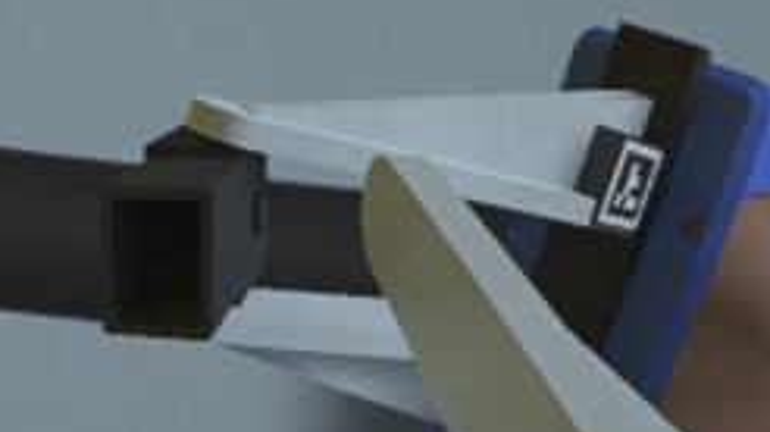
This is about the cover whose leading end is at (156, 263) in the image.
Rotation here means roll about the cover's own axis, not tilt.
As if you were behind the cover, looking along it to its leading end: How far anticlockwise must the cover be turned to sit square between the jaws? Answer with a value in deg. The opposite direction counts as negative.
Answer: 18
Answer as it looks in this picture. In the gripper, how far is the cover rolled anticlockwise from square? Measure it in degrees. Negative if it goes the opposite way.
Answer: 18
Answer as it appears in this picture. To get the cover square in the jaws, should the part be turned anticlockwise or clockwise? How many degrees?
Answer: clockwise, 18°
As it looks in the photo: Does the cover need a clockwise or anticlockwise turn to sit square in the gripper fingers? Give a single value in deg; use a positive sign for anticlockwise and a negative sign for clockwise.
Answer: -18
